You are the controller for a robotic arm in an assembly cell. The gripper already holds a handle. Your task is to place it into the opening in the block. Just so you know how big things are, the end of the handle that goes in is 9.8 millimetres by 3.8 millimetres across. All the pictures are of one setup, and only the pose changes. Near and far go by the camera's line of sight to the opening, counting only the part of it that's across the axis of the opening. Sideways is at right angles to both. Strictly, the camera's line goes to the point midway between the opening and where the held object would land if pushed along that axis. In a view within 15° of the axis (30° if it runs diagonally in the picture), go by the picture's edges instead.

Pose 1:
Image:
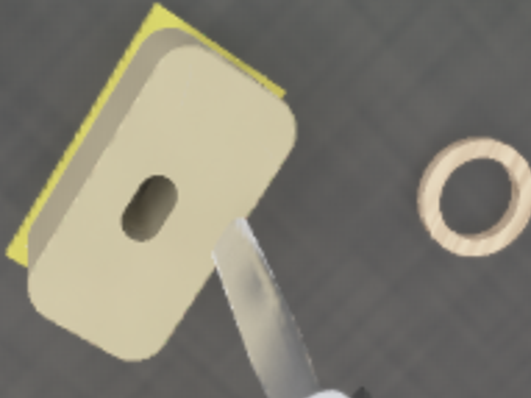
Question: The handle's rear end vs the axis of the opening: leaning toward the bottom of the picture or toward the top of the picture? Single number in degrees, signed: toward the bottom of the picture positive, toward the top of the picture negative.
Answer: +2

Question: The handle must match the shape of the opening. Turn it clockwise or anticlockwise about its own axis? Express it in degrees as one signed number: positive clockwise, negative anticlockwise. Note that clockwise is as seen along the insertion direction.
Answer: +1

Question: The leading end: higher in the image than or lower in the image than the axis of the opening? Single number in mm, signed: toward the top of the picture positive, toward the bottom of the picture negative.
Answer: -4.0

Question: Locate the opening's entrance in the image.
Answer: [149, 208]

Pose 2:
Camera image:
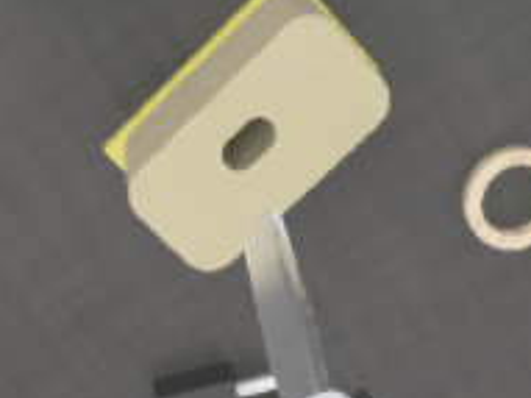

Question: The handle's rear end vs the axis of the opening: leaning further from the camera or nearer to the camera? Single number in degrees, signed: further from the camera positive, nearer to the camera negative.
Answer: -3

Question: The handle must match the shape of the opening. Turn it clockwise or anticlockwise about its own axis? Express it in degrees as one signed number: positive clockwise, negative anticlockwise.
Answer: +12

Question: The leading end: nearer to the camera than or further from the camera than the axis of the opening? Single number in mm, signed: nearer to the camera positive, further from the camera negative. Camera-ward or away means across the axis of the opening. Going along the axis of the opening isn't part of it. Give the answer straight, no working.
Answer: -1.4

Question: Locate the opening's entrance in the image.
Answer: [249, 144]

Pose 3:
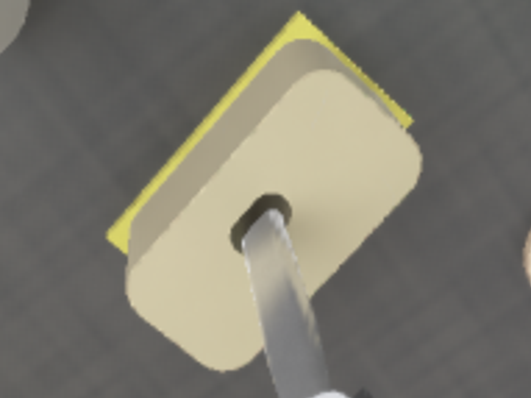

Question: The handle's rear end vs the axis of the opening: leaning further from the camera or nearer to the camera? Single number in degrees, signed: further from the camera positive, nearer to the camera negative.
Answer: 0

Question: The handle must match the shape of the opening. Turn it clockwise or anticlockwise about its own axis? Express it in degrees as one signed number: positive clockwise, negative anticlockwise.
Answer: 0

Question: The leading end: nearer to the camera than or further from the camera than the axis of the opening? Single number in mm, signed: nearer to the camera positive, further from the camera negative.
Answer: 0.0

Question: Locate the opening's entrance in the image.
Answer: [260, 224]

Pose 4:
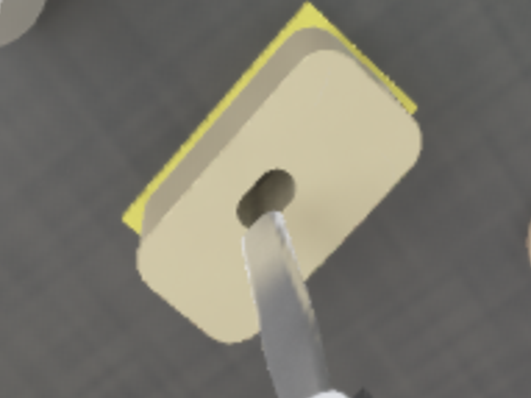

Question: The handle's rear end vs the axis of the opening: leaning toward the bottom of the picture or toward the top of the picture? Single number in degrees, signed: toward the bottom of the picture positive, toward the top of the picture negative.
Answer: +2

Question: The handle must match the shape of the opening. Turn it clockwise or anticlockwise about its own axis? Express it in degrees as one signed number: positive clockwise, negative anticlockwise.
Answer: -5

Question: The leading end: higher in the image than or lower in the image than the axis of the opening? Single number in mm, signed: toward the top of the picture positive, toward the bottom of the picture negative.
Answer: -1.9

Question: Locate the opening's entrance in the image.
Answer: [266, 200]

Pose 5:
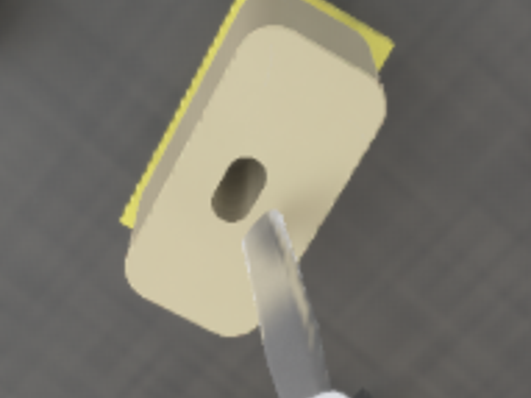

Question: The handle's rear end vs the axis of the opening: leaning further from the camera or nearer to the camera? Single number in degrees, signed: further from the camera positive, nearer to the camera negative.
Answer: -4

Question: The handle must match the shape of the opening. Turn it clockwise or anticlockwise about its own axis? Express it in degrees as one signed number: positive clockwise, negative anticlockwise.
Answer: -13

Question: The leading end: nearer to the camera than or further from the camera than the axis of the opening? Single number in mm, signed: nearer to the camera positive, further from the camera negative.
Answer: -5.2

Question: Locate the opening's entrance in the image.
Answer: [239, 190]

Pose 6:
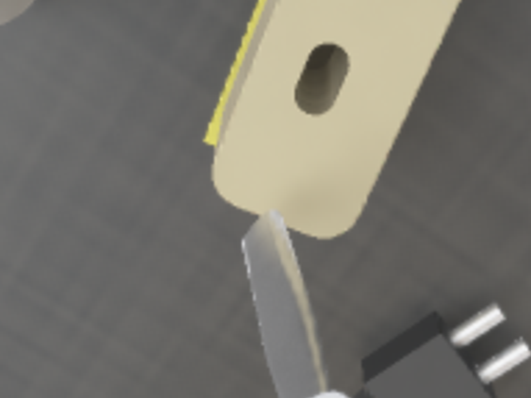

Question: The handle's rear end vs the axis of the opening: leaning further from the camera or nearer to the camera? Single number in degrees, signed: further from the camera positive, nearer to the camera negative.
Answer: -4

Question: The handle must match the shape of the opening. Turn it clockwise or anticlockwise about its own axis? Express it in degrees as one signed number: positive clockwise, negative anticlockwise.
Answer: -20

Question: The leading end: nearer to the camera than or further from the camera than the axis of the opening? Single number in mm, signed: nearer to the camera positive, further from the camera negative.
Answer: -26.2

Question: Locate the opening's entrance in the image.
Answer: [321, 79]

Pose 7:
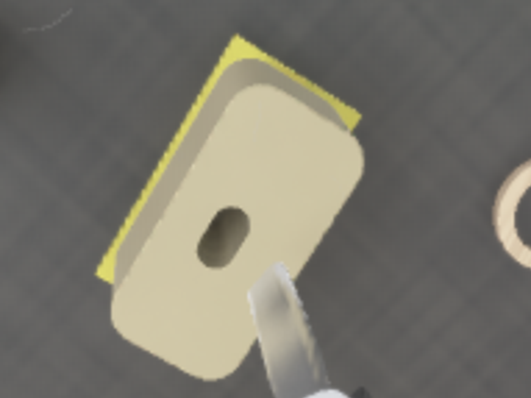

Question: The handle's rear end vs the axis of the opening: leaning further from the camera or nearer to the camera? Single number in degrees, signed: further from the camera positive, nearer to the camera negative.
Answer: -4

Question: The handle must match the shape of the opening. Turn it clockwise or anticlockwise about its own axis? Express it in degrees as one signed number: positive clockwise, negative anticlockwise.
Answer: -10

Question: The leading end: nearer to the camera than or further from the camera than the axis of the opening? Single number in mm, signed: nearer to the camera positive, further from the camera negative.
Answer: -5.5

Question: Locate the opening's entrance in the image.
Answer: [223, 238]

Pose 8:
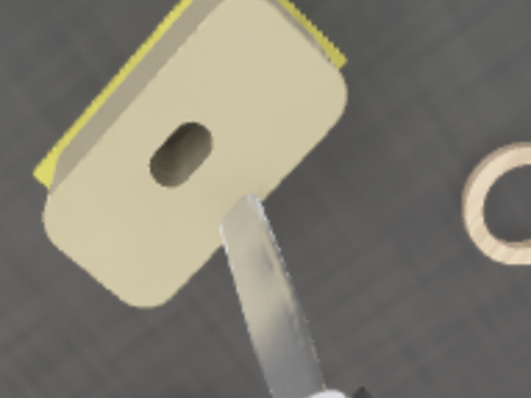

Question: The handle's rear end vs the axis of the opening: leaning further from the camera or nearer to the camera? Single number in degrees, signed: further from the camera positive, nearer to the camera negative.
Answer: +2

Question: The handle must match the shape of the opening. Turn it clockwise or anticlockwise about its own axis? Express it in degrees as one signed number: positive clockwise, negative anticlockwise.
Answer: +1

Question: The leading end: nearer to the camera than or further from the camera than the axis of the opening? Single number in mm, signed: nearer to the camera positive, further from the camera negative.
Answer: -11.7

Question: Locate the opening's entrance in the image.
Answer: [181, 155]
